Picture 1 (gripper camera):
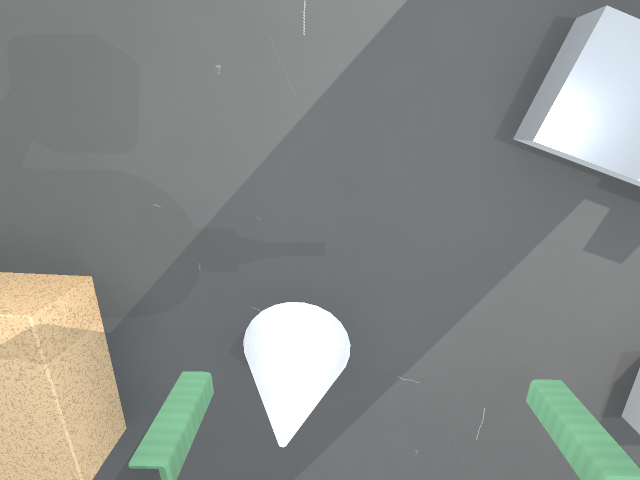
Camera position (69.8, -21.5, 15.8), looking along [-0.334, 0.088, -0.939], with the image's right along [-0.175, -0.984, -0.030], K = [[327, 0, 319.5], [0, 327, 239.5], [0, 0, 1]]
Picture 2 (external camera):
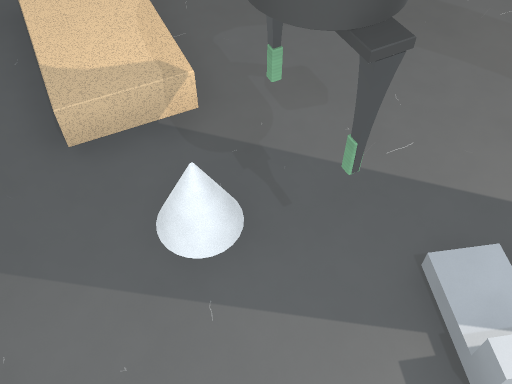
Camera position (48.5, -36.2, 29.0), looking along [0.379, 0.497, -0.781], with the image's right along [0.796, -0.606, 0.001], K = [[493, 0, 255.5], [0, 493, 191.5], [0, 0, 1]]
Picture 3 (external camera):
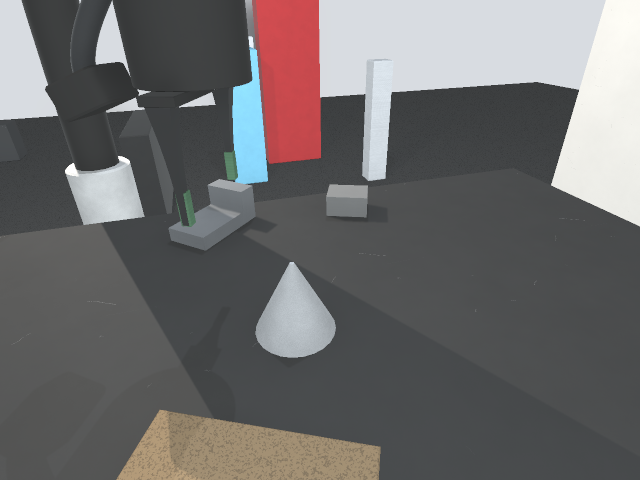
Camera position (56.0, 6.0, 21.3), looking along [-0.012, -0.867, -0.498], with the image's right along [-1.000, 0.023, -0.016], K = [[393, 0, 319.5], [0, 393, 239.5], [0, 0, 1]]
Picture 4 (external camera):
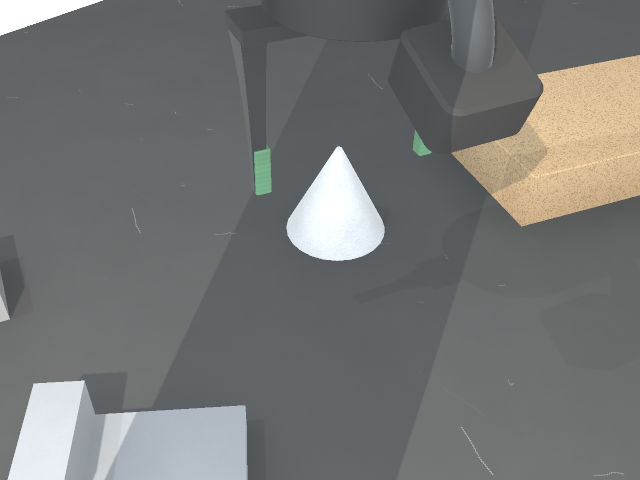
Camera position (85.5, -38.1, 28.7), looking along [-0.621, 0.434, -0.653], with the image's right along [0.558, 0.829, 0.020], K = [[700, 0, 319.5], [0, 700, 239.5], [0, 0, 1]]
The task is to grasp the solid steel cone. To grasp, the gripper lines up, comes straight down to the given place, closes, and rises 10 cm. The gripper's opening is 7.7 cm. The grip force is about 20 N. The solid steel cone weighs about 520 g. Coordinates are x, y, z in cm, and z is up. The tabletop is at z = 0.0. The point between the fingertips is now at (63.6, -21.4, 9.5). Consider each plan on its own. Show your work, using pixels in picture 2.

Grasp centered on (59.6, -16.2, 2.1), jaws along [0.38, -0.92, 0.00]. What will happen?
Open fingertips: (166, 160) and (256, 201)
Their height above the table: 2.1 cm
Way in: clear.
The fingers overlap it by 0.3 cm from their tips.
They only catch its edge, so the first finger pushes it aside.
Answer: A finger catches its edge, and pushes it aside.

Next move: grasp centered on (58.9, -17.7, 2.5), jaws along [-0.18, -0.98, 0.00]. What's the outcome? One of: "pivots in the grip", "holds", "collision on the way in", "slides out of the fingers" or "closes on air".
Open fingertips: (191, 157) and (237, 235)
Their height above the table: 2.5 cm
Way in: clear.
The fingers overlap it by 2.0 cm from their tips.
They meet a corner or a slope.
That's too steep for friction to hold.
Answer: slides out of the fingers
